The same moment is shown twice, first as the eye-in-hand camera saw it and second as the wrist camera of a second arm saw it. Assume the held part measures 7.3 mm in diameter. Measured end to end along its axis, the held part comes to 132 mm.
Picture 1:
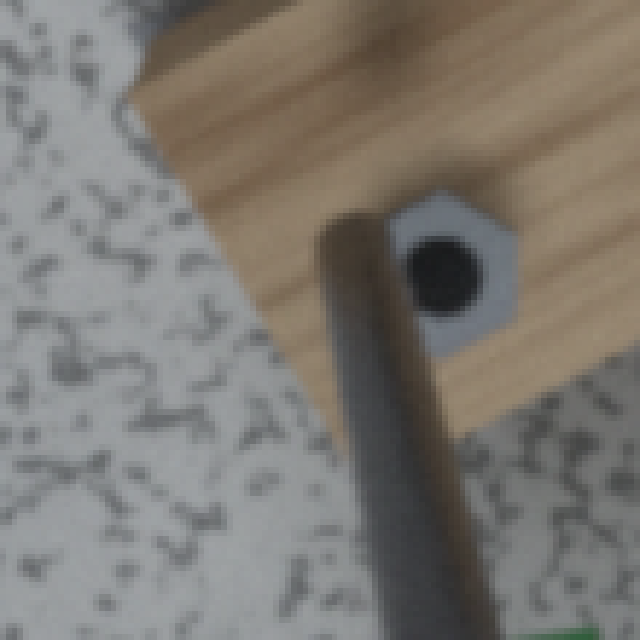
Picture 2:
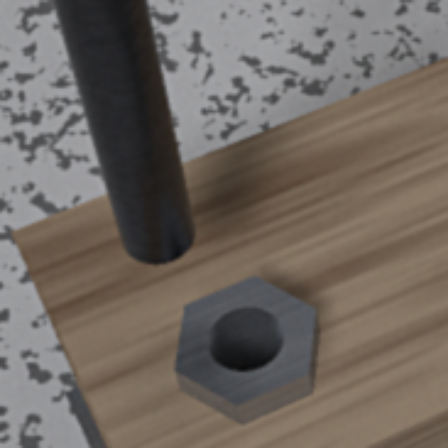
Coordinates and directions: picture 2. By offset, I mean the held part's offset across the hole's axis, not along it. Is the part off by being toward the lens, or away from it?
Away from the lens, 7.0 mm.
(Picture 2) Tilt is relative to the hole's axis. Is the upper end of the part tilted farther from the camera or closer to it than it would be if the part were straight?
closer
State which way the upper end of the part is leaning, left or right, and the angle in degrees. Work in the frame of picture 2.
Right, 2.0 degrees
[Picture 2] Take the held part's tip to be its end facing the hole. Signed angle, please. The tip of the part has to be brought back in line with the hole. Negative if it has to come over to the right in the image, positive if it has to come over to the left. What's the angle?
-2.0°
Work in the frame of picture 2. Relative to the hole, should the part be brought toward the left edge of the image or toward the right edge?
It should be brought toward the right edge.
